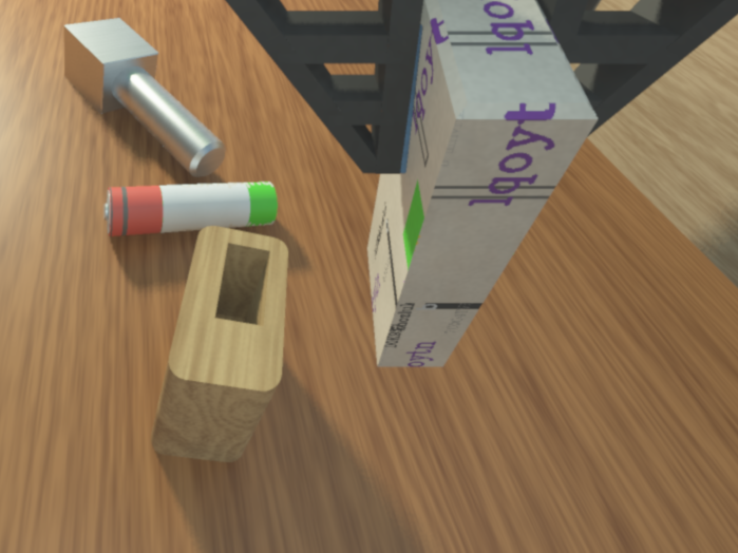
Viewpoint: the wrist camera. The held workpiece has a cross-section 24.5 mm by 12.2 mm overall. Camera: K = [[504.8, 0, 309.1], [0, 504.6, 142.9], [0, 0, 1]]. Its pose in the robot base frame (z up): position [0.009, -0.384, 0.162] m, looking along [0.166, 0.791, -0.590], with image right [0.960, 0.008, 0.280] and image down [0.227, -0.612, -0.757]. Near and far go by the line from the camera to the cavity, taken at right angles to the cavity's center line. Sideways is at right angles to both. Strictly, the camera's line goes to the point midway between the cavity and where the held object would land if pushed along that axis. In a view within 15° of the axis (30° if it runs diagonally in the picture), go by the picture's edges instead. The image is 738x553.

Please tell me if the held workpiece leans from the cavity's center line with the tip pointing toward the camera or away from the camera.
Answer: away

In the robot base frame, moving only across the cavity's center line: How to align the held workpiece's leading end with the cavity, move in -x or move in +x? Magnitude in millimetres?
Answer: -x, 27.5 mm

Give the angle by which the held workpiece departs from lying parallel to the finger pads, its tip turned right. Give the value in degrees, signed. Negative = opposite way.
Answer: 0

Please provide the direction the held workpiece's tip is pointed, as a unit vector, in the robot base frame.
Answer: [0.27, 0.20, -0.94]

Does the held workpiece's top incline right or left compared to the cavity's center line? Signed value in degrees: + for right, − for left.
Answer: -11

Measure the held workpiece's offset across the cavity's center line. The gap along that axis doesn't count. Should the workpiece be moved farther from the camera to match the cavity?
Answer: Yes

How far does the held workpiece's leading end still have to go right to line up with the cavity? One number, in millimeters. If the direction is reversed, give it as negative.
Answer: -35.3

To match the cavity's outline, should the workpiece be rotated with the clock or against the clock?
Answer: with

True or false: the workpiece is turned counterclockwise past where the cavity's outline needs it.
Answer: True

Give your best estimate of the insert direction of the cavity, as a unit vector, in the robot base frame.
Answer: [0.00, 0.00, -1.00]

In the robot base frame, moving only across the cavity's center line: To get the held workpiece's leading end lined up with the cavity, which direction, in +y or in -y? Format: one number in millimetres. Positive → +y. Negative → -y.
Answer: 26.9

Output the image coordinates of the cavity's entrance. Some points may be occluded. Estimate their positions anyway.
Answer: (244, 281)

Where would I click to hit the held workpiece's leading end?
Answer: (401, 304)

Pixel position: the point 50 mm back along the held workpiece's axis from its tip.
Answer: (455, 143)

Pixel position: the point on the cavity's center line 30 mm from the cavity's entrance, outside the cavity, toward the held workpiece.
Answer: (269, 208)

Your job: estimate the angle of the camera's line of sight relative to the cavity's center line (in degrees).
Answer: 37 deg

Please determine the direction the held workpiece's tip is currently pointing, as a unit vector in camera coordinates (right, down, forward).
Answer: [0.00, 0.65, 0.76]

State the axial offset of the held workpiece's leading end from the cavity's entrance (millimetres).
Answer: 38.0 mm

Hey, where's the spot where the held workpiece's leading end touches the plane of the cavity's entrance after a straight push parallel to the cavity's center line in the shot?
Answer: (341, 392)

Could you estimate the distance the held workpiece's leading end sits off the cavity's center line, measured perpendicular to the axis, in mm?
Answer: 38.4 mm
